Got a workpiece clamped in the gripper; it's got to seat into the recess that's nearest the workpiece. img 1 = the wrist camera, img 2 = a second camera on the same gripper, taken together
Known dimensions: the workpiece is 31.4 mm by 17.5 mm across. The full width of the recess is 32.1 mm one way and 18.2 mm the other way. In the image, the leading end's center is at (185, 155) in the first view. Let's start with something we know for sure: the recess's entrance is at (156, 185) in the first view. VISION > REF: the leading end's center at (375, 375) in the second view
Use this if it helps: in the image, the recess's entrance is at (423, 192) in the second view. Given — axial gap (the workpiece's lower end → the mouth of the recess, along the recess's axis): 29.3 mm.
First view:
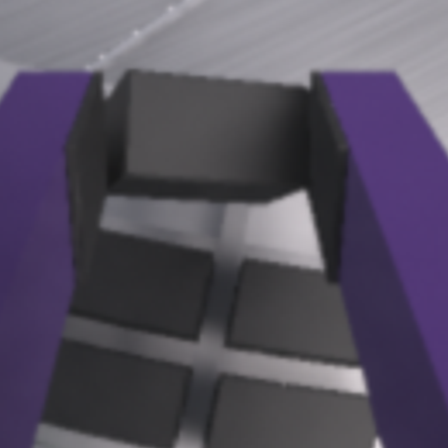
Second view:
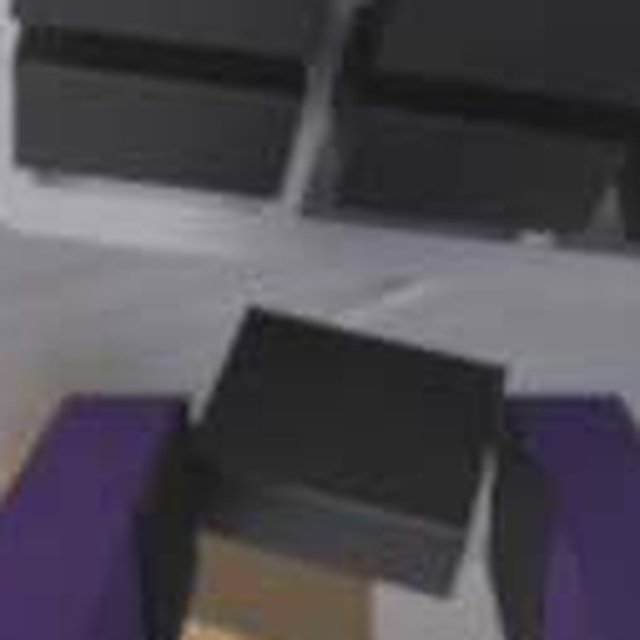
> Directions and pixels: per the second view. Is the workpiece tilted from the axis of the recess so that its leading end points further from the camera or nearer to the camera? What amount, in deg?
5° further
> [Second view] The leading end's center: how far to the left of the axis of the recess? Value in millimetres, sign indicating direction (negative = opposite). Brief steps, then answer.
Leading end at (375, 375), recess at (423, 192)
Gap along the axis ≈ 29.3 mm
Pushed straight in, it lands at (371, 186)
Its miss has a component of 51.4 px to the left
Scale that way ≈ 7.34 px/mm
Offset = 51.4 / 7.34 = 7.0 mm
Answer: 7.0
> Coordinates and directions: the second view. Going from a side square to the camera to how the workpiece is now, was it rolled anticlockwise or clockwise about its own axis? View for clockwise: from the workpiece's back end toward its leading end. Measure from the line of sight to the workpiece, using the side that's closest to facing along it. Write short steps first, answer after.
Across its leading end, its midline runs from (258, 345) to (496, 405)
Square to the camera, that would run from (258, 335) to (492, 414)
So it's rolled about 9° anticlockwise
Answer: Anticlockwise
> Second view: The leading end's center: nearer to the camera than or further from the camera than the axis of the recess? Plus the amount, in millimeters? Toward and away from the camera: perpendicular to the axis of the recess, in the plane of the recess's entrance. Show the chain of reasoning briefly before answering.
The second view: leading end at (375, 375), recess at (423, 192)
The first view: leading end at (185, 155), recess at (156, 185)
Let g be the gap along the axis, d the offset away from the second view's camera, and s the offset to the right in the second view
s ≈ -7.0 mm
In the second view it looks 21.8 mm out along the axis: 0.78 g + 0.62 d + 0.02 s = 21.8
In the first view it looks 4.2 mm out along the axis: 0.24 g + 0.95 d + 0.19 s = 4.2
Solving: g = 29.4 mm, d = -1.6 mm
Answer: 1.6 mm nearer
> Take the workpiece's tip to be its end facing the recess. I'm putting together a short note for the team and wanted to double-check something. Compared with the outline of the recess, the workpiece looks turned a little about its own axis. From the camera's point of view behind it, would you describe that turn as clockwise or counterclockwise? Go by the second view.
Counterclockwise
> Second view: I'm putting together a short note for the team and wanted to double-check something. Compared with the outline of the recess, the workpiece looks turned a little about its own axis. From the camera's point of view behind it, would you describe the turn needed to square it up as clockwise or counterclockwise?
Clockwise
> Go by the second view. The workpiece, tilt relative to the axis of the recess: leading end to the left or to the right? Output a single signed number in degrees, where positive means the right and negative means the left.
16
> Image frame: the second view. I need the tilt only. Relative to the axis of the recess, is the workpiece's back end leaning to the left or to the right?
Left
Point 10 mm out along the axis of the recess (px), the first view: (153, 173)
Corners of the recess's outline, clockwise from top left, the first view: (95, 132), (235, 159), (220, 238), (75, 208)
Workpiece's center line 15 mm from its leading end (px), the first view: (208, 138)
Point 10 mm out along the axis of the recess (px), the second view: (426, 252)
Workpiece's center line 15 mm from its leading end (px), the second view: (340, 479)
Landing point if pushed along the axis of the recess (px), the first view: (188, 190)
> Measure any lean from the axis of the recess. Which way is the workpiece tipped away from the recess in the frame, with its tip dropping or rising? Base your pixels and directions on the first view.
rising
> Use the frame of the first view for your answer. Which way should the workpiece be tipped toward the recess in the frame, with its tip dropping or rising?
dropping
